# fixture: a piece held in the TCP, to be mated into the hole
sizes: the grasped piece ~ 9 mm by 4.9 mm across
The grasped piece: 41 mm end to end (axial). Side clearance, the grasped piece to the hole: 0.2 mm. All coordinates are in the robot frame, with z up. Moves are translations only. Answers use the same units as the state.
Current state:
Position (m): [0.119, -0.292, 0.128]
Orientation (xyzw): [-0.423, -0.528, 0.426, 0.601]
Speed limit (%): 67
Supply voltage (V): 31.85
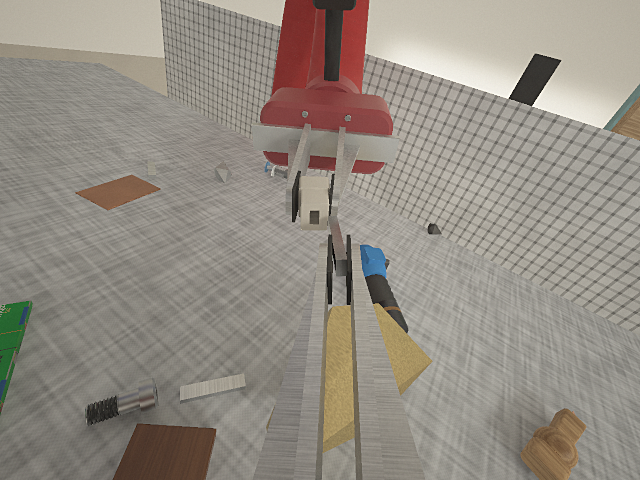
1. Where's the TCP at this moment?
[0.119, -0.292, 0.128]
